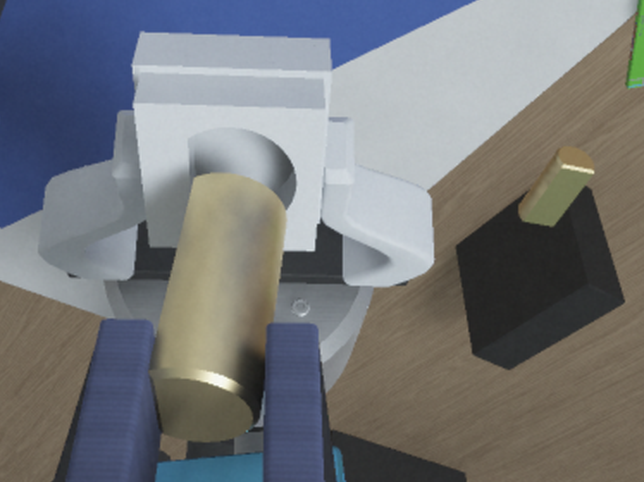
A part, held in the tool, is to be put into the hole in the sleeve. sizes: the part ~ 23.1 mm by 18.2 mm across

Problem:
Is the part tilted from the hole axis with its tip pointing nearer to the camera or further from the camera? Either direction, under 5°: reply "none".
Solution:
Nearer
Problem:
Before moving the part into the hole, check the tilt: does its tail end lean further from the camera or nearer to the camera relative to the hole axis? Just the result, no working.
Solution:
Further
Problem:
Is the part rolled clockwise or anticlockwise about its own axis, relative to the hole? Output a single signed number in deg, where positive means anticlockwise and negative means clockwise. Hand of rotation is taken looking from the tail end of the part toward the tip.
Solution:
0
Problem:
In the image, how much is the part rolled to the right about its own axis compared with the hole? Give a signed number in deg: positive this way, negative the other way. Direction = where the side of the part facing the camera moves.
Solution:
0
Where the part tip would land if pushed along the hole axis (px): (231, 198)
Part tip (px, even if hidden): (230, 211)
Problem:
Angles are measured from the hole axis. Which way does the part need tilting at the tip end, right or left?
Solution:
Left
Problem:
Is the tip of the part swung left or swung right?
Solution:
It's swung right.
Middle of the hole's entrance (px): (231, 183)
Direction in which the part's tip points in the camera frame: [0.09, -0.79, 0.61]
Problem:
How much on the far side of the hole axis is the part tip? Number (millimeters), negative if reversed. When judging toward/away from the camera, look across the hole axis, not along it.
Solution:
4.0
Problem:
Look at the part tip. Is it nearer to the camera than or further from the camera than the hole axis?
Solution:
Further
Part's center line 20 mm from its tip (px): (215, 288)
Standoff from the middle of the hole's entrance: 4.0 mm
